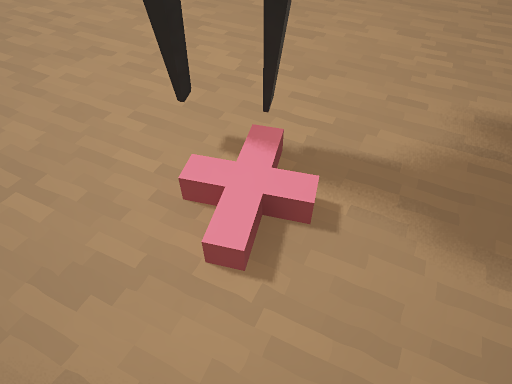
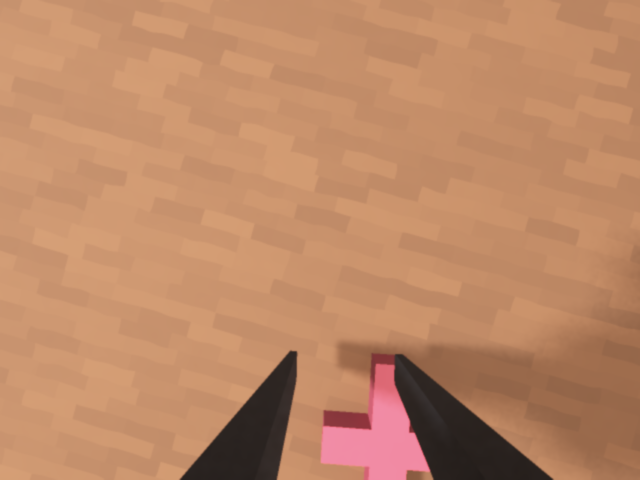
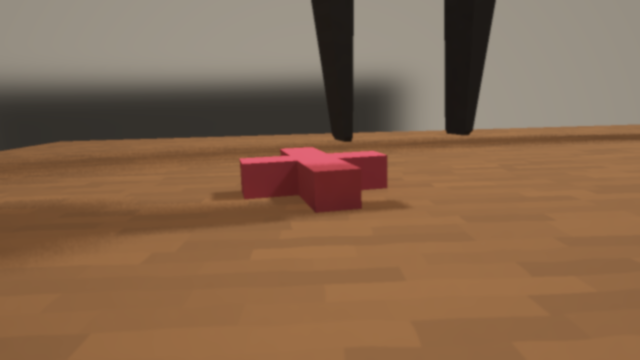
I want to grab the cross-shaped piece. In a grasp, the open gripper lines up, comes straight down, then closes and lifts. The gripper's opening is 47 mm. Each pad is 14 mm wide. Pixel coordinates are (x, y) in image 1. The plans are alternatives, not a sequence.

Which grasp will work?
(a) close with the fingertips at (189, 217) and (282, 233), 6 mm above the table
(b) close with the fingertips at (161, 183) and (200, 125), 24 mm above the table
(a)
